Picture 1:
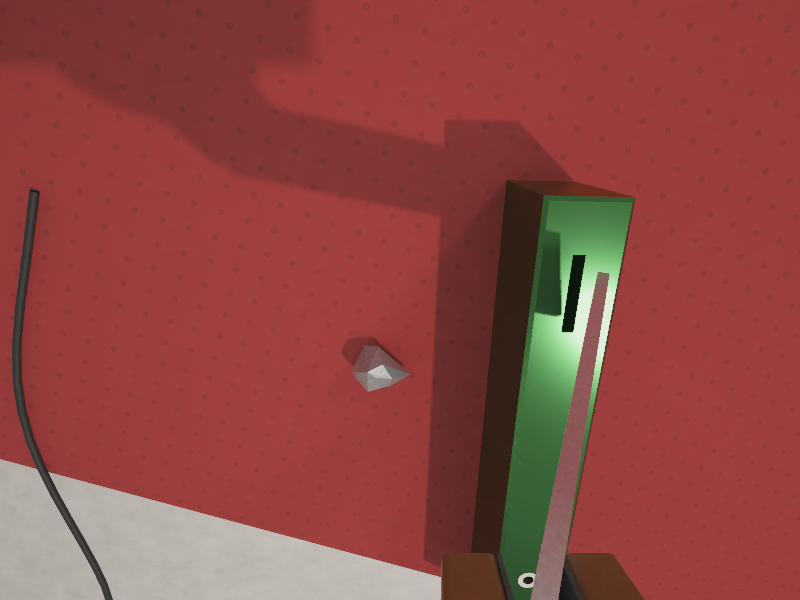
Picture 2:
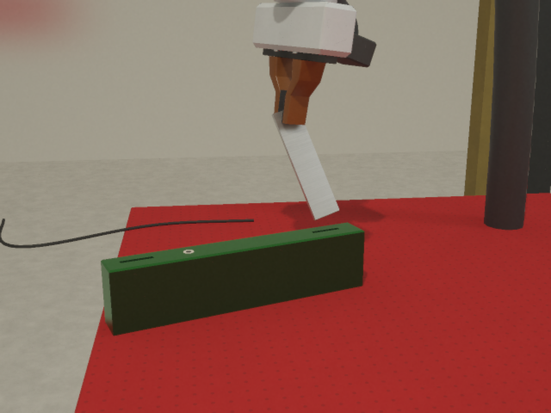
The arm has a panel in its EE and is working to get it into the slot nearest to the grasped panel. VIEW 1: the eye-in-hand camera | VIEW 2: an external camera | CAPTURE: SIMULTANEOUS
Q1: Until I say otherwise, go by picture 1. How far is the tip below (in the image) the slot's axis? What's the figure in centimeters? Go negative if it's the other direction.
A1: -0.01
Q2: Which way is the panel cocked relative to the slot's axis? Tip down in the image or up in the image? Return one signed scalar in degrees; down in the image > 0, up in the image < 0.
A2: -11.7
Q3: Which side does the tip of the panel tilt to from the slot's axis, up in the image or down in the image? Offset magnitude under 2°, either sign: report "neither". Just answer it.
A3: Up
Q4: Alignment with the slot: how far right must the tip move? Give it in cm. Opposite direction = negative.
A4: -0.15
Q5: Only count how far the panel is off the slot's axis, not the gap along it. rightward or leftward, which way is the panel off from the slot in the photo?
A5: rightward
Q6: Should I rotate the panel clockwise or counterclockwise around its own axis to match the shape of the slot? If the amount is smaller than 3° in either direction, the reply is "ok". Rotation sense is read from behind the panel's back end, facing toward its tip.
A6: ok
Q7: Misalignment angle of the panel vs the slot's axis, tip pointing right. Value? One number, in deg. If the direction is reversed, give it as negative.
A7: 24.9
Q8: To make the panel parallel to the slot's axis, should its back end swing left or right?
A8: Right
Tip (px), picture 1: (595, 310)
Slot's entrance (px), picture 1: (573, 294)
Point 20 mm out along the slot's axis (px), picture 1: (598, 318)
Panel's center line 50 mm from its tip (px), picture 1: (572, 433)
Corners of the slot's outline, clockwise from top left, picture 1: (573, 254), (585, 255), (573, 332), (561, 332)
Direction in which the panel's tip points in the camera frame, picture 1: [0.42, -0.49, 0.76]
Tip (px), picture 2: (326, 215)
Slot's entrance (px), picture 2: (325, 230)
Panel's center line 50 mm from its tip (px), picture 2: (305, 161)
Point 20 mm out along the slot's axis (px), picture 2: (326, 208)
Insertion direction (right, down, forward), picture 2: [0.00, 0.96, 0.27]
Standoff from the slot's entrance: 1.40 cm
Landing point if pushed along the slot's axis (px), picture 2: (326, 230)
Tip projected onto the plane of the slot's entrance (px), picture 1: (577, 294)
